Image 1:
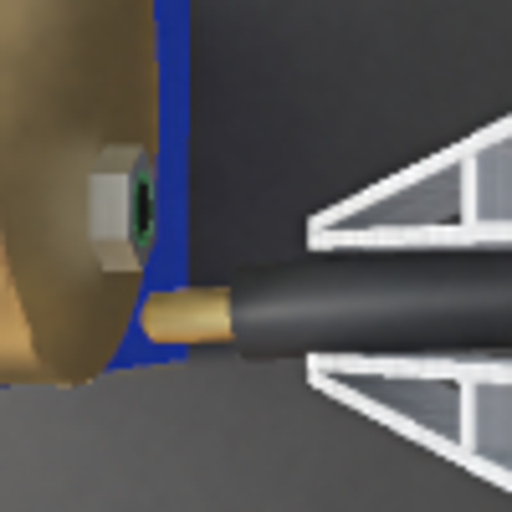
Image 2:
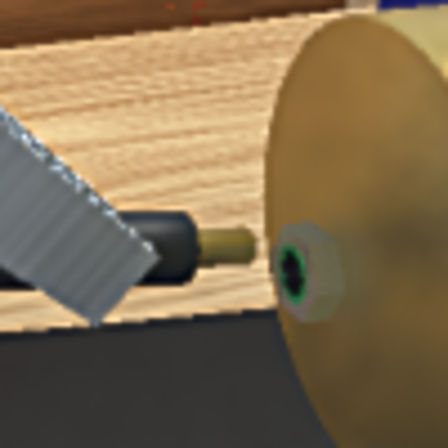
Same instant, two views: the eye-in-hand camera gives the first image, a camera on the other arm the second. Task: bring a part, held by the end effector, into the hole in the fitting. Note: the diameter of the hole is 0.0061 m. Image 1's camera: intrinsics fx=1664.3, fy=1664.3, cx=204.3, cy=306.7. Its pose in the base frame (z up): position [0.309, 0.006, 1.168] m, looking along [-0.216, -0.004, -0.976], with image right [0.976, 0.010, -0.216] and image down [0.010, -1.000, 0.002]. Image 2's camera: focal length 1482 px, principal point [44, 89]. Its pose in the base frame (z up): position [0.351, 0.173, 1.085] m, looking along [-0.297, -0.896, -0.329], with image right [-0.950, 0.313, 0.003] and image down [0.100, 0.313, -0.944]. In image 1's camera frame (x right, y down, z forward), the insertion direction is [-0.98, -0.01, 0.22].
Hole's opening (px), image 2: [293, 274]
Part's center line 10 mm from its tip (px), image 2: [188, 248]
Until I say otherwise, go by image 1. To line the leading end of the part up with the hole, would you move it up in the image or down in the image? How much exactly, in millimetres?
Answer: Up, 11.6 mm
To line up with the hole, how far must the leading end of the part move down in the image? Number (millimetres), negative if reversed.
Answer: -11.6
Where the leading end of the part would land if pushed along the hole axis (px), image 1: [144, 318]
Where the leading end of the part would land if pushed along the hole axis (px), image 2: [254, 246]
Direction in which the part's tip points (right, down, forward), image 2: [0.91, 0.03, 0.41]
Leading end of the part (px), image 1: [148, 318]
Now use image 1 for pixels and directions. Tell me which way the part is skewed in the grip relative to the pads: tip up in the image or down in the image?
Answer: Down
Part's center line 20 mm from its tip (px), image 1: [329, 306]
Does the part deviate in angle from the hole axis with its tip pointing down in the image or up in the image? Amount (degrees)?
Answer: Down, 4 degrees
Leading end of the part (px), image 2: [250, 246]
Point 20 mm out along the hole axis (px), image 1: [331, 208]
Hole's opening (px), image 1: [142, 208]
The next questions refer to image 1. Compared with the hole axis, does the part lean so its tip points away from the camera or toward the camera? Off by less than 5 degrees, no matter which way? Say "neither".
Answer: Away
